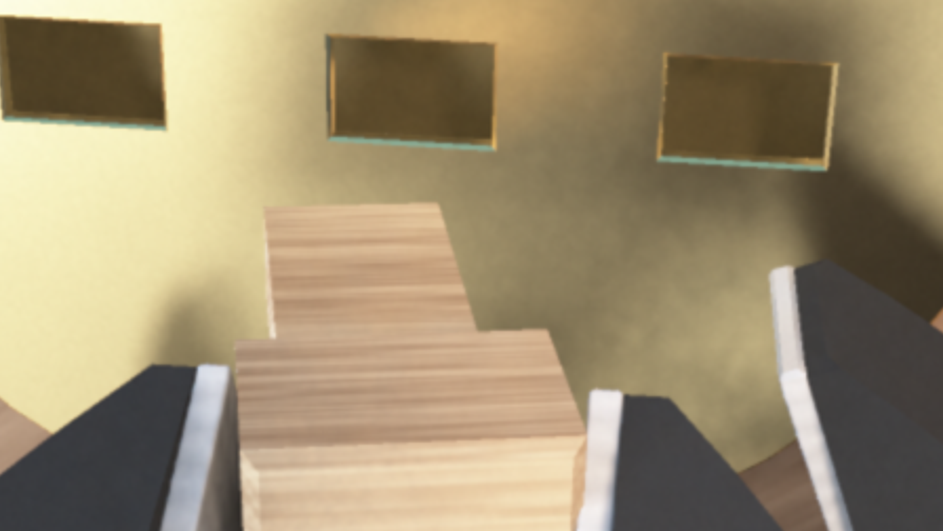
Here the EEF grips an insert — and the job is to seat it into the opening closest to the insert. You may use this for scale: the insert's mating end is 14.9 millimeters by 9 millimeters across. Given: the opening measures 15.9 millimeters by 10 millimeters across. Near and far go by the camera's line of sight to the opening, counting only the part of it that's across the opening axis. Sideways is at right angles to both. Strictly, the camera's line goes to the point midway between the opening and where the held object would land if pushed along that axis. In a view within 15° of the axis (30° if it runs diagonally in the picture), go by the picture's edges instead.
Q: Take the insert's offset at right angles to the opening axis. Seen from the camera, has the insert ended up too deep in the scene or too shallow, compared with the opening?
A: Too deep
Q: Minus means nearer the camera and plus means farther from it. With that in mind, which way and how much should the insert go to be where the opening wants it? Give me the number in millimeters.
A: -7.1 mm
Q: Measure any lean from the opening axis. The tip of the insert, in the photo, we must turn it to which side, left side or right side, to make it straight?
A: right
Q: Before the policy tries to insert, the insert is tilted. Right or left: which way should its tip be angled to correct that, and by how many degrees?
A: Right, 13 degrees
